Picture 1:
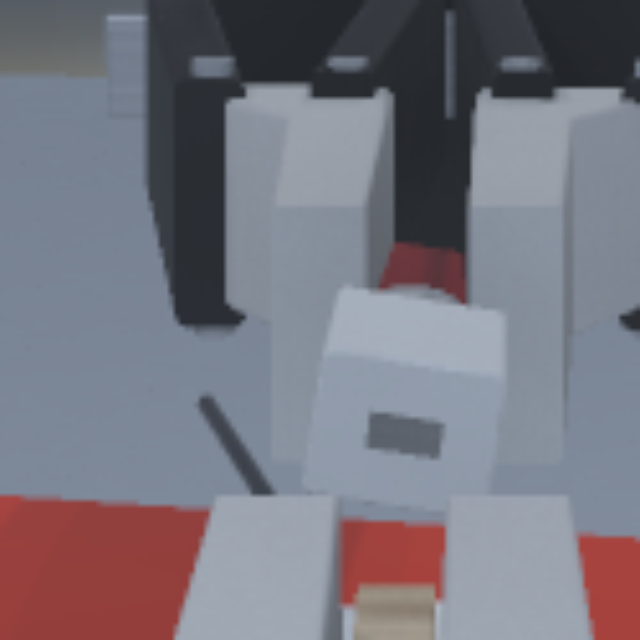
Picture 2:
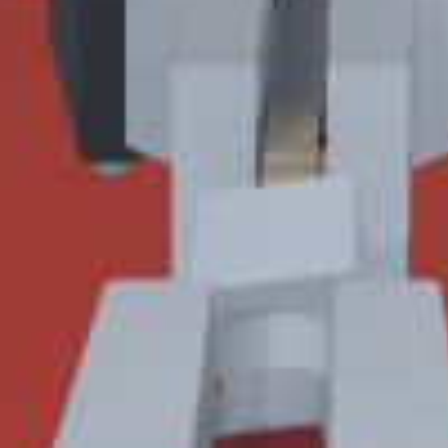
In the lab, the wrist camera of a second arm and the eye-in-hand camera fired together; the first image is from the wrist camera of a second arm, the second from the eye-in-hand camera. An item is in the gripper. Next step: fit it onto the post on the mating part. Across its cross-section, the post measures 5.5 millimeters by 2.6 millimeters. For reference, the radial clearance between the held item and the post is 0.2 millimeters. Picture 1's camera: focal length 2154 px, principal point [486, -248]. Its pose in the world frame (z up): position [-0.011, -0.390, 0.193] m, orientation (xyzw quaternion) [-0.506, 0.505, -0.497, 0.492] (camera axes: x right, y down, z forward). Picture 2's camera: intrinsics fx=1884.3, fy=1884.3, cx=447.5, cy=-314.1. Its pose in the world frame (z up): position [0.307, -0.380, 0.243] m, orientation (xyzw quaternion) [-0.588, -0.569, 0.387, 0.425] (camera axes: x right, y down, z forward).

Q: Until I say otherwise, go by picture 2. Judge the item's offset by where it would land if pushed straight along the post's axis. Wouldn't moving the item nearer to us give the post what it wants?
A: No
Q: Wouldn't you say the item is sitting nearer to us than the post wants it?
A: Yes
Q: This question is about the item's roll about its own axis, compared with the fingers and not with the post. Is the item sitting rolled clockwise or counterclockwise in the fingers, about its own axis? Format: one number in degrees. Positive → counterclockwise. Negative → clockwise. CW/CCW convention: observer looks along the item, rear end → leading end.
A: 8.9
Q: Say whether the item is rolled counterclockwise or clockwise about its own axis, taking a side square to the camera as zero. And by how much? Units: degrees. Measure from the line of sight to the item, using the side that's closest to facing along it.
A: 12.2° counterclockwise
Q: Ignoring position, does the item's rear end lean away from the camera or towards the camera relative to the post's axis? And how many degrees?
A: 11.7° away
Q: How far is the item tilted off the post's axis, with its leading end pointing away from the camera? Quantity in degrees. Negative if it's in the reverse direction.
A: -11.7
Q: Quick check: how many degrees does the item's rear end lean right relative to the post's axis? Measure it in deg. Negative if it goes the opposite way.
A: 0.0
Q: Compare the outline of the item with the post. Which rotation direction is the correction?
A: Clockwise
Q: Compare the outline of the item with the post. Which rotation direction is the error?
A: Counterclockwise
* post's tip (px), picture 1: [396, 601]
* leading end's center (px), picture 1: [404, 435]
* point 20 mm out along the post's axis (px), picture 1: [405, 440]
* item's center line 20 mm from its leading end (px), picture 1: [415, 348]
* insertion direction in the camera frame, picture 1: [0.00, 0.27, -0.96]
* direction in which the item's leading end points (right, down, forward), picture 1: [-0.01, 0.07, -1.00]
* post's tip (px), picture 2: [289, 188]
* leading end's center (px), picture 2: [285, 238]
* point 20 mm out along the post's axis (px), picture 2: [284, 267]
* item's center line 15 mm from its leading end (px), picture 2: [277, 339]
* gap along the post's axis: 0.0179 m
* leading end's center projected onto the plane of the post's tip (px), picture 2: [289, 171]
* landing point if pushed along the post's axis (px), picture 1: [396, 578]
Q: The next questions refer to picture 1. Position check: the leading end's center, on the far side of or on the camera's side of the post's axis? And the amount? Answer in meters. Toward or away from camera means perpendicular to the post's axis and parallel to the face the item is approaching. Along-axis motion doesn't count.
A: 0.0019 m to the camera's side
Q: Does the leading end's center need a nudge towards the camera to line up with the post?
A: no
